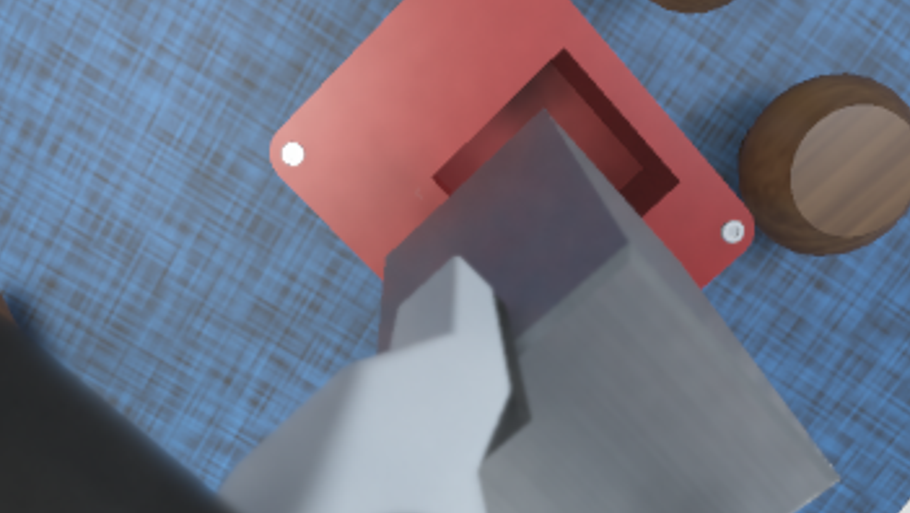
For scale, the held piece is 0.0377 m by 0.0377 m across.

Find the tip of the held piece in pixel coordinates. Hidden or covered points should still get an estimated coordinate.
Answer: (532, 257)
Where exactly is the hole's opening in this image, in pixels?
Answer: (556, 179)
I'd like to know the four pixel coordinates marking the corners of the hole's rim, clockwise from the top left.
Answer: (430, 177), (563, 46), (680, 181), (548, 303)
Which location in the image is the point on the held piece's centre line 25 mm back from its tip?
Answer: (547, 303)
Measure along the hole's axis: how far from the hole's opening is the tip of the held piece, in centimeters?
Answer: Can't tell exactly from nearly end-on: roughly 3.80 to 6.30 cm. A side view would help.
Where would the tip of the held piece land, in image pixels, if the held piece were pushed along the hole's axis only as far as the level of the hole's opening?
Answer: (510, 227)
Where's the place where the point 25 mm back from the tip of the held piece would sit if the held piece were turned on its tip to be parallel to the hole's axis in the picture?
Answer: (550, 282)
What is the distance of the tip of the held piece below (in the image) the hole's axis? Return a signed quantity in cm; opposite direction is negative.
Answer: 1.03
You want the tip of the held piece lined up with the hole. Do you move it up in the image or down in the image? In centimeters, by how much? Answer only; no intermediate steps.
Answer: 1.03 cm up
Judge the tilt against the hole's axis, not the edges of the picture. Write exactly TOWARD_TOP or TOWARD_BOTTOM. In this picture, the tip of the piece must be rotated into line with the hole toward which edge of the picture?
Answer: TOWARD_BOTTOM
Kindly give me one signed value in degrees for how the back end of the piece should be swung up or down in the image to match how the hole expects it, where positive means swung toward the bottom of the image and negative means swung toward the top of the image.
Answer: -8°
